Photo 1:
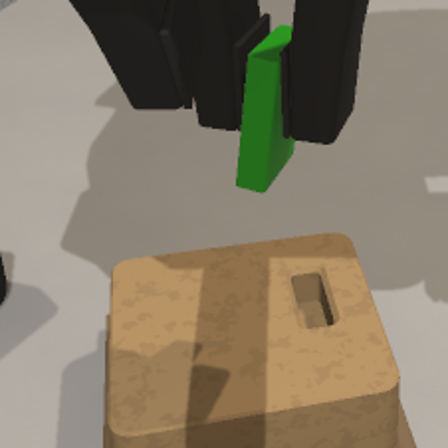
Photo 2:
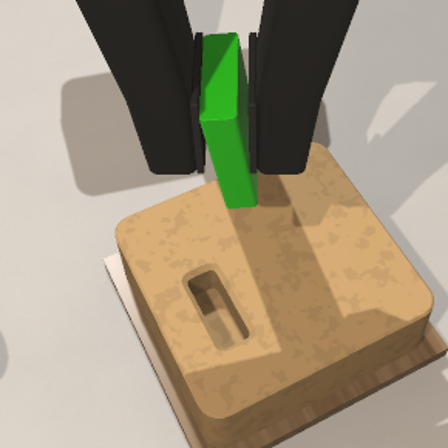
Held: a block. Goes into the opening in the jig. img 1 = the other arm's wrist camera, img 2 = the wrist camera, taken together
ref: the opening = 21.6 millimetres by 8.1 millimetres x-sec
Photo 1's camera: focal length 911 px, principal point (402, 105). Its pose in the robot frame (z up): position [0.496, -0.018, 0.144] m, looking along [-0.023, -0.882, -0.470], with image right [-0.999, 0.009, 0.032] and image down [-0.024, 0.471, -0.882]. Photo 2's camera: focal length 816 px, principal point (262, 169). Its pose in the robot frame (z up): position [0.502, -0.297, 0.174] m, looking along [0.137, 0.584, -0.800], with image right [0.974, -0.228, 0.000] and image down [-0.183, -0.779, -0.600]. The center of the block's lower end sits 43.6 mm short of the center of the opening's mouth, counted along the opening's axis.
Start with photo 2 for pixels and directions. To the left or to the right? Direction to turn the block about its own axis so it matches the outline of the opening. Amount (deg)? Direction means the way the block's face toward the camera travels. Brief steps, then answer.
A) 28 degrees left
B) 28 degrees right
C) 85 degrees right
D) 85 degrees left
Across its tip, its midline runs from (226, 168) to (258, 166)
Matched to the opening, that would run from (228, 174) to (256, 160)
So it's rolled about 28° to the left
Final answer: B
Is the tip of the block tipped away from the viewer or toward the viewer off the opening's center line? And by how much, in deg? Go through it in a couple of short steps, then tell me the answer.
If it were straight, the block would be seen about 37° from end-on
It's seen about 34° from end-on
Its back end leans 37 - 34 = 3° toward the viewer, so its tip points away from the viewer
Final answer: Away, 3 degrees
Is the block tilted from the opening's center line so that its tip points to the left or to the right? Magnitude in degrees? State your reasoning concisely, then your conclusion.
Tip at (242, 167)
30 mm back along its center line: (220, 78)
If it were straight, that would be at (239, 69)
The difference has a component of 19.7 px to the left
At about 5.41 px/mm, that's 19.7 / 5.41 = 3.6 mm
Its back end leans asin(3.6 / 30) = 7° that way, so its tip points to the right
Final answer: Right, 7 degrees
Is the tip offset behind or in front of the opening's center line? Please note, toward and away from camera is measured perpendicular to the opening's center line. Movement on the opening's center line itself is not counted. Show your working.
Photo 2: tip at (242, 167), opening at (217, 305)
Photo 1: tip at (265, 168), opening at (311, 295)
Let g be the gap along the axis, d the offset away from photo 2's camera, and s the offset to the right in photo 2
s ≈ 7.7 mm
In photo 2 it looks 28.6 mm out along the axis: 0.46 g + 0.89 d - 0.04 s = 28.6
In photo 1 it looks 28.5 mm out along the axis: 0.77 g - 0.62 d + 0.16 s = 28.5
Solving: g = 43.5 mm, d = 10.0 mm
Final answer: Behind
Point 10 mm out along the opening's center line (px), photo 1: (311, 264)
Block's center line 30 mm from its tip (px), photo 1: (279, 47)
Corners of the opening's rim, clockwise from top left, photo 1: (289, 271), (319, 267), (335, 321), (303, 326)
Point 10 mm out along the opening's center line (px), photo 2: (215, 286)
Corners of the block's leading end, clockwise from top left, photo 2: (227, 129), (258, 127), (258, 207), (225, 209)
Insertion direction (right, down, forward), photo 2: [0.00, 0.60, 0.80]
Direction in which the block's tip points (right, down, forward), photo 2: [0.12, 0.54, 0.83]
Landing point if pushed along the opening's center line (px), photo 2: (245, 269)
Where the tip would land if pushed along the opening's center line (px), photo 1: (272, 317)
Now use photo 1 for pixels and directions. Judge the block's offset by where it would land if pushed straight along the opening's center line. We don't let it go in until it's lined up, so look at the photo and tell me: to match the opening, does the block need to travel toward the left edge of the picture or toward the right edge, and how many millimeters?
Toward the right edge, 10.0 mm
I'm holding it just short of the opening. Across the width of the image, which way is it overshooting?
To the left.
